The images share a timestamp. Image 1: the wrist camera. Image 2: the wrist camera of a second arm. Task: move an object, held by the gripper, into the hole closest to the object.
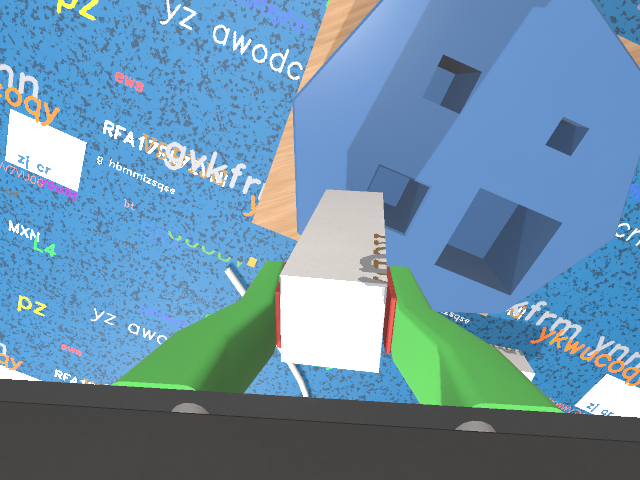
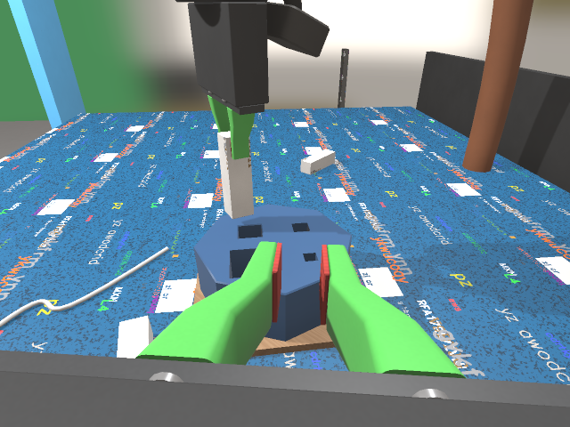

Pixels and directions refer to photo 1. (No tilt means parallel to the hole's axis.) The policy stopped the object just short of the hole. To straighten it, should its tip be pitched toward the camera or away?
Its tip should be pitched toward the camera.

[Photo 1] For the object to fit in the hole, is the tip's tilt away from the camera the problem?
Yes

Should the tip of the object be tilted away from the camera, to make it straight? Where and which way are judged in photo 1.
No

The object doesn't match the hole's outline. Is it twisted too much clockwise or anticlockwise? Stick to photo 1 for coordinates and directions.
anticlockwise

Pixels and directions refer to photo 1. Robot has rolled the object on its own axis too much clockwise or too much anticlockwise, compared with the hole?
anticlockwise

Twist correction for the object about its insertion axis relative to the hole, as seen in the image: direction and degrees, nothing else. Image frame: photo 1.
clockwise 21°

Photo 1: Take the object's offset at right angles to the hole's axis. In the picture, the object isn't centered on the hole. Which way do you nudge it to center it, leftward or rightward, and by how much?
Rightward, 17.0 mm

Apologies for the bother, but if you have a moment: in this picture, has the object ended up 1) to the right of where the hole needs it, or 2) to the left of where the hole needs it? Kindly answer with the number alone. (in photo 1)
2

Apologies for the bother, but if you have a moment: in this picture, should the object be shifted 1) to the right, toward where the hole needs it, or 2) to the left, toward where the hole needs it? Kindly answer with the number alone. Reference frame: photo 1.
1

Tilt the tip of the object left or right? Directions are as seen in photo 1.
Left

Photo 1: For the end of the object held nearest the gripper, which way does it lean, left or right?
left

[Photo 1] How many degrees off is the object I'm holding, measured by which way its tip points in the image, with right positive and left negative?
3°
